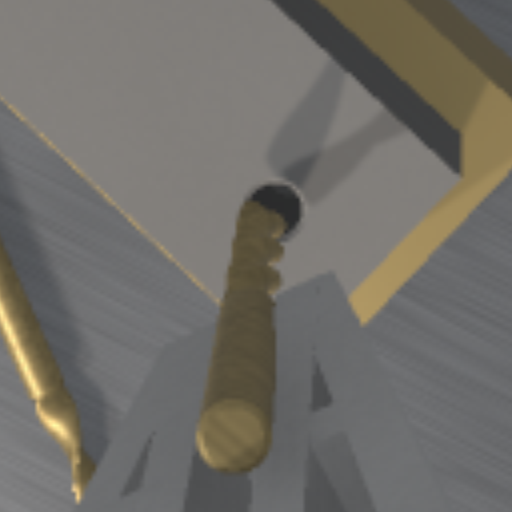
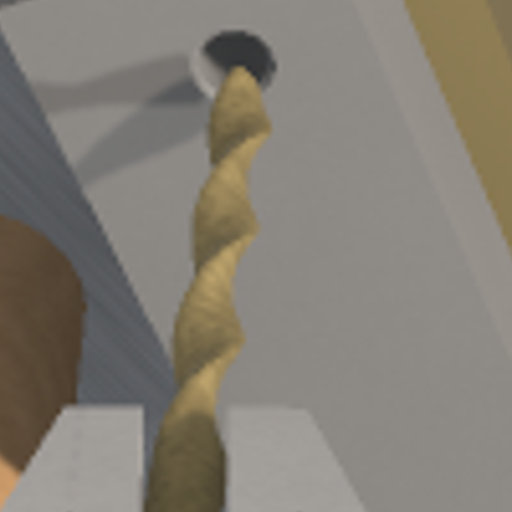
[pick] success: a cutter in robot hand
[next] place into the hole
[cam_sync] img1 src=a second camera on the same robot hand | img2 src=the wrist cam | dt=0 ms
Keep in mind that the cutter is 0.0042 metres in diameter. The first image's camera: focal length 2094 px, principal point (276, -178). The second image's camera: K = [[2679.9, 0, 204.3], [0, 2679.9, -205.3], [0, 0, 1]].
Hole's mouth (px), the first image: (274, 210)
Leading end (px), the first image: (261, 219)
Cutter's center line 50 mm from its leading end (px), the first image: (242, 373)
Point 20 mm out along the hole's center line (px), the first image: (251, 271)
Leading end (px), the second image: (246, 92)
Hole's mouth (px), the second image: (232, 66)
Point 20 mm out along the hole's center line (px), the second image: (232, 249)
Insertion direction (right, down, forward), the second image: [0.01, -0.46, 0.89]
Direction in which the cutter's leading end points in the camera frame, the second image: [0.10, -0.47, 0.88]
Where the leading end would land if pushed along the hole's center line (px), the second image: (245, 70)
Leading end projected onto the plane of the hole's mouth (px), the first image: (264, 211)
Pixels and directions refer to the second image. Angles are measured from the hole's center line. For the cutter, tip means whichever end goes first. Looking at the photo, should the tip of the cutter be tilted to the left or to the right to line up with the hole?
To the left.
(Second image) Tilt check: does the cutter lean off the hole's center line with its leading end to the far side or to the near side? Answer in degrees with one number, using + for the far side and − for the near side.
-1
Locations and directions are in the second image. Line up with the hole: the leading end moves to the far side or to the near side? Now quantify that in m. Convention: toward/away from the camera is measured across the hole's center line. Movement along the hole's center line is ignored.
Near side, 0.0003 m
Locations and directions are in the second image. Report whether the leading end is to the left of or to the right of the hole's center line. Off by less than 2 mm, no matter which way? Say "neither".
neither
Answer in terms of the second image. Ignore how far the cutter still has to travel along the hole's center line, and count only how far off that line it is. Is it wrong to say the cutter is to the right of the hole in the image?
No
